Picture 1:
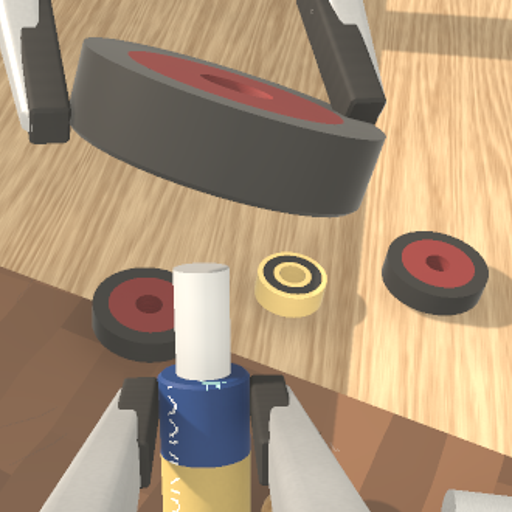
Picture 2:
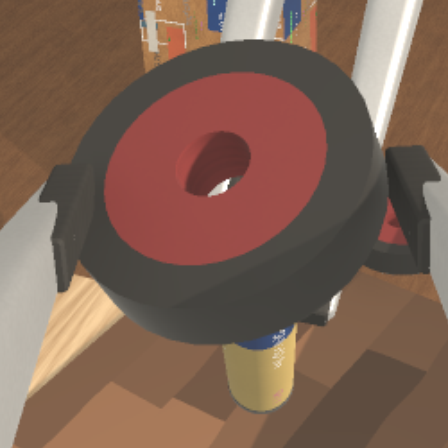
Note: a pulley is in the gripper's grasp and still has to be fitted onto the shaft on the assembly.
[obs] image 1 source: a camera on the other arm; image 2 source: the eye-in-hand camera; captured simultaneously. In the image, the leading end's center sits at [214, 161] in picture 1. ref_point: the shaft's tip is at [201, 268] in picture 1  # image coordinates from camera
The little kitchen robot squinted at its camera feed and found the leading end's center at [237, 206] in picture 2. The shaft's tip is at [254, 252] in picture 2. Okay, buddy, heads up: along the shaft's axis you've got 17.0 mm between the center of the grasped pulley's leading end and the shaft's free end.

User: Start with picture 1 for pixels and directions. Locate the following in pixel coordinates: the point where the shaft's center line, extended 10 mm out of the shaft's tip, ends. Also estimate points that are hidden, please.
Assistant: [199, 206]

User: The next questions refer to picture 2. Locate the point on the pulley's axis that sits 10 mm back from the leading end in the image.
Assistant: [216, 170]

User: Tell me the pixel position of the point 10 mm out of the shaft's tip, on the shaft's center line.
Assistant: [253, 230]

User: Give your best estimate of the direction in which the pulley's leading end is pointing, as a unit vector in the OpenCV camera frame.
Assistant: [0.31, 0.57, 0.76]

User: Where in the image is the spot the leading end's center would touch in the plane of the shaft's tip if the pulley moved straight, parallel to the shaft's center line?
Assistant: [240, 246]

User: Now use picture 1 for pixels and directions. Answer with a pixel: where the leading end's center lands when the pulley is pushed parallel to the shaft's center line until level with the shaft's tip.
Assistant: [216, 268]

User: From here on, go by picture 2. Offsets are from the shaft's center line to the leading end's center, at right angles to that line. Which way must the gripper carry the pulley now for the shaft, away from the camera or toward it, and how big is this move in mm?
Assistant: Toward the camera, 1 mm.

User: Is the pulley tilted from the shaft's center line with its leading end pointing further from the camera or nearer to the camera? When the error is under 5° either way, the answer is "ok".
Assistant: Nearer
